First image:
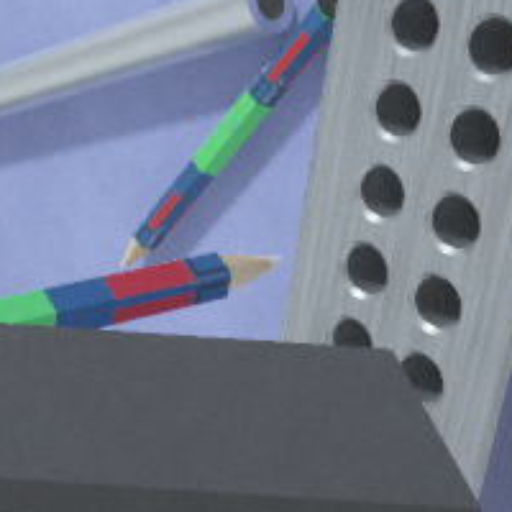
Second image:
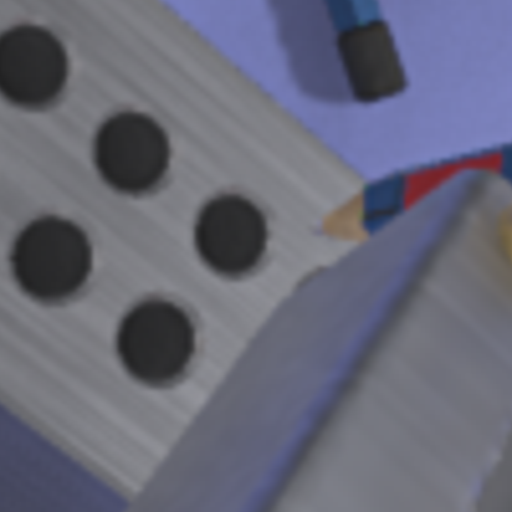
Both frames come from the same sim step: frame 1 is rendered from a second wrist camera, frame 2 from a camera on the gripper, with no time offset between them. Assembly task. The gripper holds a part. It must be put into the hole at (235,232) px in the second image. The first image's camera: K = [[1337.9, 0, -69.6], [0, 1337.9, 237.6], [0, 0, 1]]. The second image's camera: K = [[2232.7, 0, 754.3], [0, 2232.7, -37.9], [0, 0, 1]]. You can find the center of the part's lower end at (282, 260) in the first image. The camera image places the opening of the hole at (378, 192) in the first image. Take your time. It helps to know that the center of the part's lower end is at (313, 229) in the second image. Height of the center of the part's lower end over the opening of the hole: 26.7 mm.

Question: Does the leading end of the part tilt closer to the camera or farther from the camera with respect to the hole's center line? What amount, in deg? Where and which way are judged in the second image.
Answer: 3 deg closer
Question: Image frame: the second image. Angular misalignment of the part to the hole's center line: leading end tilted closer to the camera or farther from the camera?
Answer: closer
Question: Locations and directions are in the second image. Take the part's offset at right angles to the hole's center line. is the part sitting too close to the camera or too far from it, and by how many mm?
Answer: too close to the camera, 6.0 mm
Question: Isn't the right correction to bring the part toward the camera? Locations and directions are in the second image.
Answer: No
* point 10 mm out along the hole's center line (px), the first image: (334, 205)
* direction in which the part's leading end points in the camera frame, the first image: [0.84, -0.15, 0.52]
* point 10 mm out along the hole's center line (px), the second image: (282, 221)
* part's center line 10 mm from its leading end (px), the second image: (374, 216)
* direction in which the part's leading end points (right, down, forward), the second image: [-0.66, 0.20, 0.72]
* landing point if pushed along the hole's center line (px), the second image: (182, 259)
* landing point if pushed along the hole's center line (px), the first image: (405, 222)
